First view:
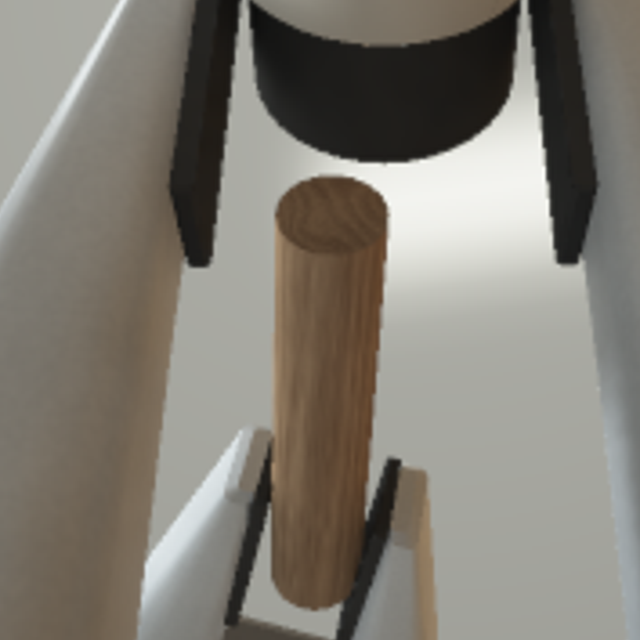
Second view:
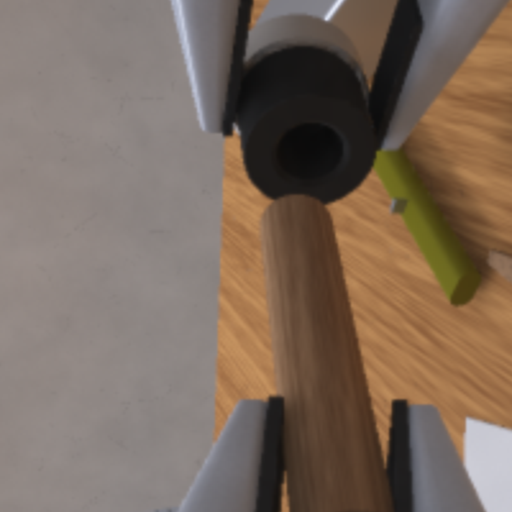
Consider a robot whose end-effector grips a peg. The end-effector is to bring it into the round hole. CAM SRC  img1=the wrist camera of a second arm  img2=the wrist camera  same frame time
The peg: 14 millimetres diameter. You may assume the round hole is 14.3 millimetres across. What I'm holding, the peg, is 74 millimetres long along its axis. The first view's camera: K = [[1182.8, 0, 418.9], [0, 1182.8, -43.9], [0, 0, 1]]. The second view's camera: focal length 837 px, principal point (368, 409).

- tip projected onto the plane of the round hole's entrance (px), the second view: (281, 148)
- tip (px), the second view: (296, 226)
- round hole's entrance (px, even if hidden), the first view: (384, 67)
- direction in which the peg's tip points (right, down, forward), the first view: [0.07, -0.85, -0.52]
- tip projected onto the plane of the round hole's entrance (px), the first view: (327, 73)
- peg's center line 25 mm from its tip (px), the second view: (309, 308)
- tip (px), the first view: (332, 213)
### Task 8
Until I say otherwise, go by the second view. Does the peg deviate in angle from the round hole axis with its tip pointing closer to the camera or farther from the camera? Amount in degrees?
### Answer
8° farther
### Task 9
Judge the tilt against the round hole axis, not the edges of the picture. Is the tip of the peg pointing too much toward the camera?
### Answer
No
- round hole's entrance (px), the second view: (310, 155)
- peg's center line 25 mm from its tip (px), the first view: (326, 351)
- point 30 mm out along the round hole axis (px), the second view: (332, 253)
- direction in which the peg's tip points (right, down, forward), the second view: [-0.15, -0.71, 0.69]
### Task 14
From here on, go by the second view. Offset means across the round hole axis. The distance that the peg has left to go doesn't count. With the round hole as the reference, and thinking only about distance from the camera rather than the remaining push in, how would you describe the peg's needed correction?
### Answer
Further from the camera
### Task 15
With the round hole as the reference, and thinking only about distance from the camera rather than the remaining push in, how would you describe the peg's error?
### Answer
Closer to the camera than the target
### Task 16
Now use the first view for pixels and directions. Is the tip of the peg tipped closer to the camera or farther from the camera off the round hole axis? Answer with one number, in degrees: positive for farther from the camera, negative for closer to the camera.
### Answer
8
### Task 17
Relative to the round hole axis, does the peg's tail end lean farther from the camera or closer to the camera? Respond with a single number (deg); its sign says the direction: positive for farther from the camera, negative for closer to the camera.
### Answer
-8
